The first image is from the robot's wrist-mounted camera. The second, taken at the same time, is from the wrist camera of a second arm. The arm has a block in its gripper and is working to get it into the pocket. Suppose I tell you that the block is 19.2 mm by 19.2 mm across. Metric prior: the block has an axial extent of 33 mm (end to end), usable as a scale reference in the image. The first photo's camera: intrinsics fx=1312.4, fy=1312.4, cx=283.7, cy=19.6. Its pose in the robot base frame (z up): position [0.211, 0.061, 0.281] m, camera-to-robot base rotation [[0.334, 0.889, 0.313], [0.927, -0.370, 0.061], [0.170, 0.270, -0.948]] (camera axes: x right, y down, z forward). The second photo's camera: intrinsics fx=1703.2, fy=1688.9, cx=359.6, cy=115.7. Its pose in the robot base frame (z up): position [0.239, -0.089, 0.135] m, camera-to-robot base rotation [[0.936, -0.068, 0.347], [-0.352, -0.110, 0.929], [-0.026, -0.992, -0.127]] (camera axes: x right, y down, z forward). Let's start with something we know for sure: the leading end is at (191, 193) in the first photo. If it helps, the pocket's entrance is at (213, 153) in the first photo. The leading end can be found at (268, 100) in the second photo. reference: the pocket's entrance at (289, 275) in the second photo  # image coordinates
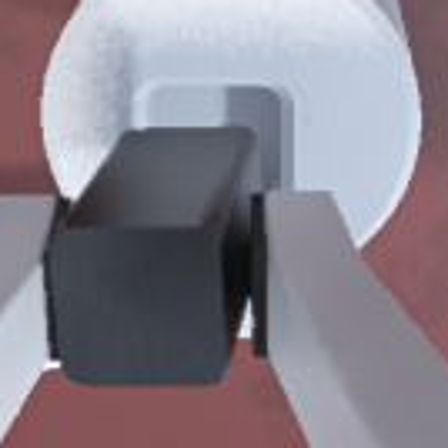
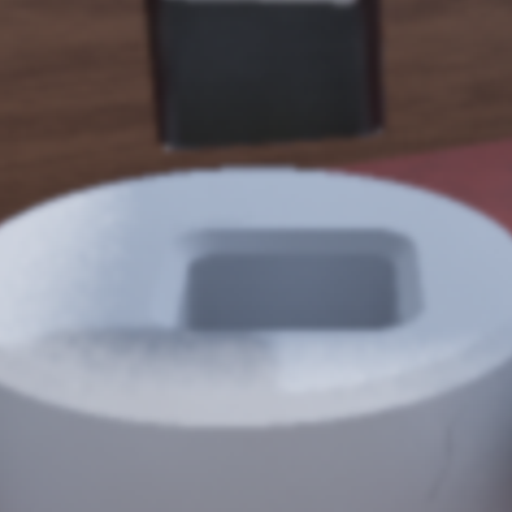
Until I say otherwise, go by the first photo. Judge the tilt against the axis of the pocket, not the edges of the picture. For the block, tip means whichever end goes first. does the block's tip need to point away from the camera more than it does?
no
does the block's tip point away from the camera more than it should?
yes
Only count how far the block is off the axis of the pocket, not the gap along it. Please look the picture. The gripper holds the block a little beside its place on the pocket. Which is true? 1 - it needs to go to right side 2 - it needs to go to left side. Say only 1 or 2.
1
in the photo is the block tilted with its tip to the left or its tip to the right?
right
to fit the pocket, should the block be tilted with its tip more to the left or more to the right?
left
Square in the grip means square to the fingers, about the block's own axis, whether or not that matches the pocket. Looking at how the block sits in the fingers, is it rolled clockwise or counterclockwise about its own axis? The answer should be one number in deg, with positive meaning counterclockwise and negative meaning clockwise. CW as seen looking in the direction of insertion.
4
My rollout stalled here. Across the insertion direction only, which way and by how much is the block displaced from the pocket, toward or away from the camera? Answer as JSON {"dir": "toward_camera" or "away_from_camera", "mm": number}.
{"dir": "toward_camera", "mm": 1.3}
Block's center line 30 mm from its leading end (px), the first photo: (144, 295)
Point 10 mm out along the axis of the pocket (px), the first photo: (208, 182)
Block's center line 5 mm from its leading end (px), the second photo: (265, 47)
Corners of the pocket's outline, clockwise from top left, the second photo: (188, 235), (394, 234), (403, 321), (170, 321)
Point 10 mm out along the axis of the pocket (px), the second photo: (288, 173)
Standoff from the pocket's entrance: 17.4 mm
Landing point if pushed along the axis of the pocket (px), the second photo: (271, 283)
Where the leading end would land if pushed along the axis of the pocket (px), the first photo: (201, 143)
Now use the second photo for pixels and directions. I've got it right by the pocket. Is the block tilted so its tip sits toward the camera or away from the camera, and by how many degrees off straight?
Tip away from the camera, 5°
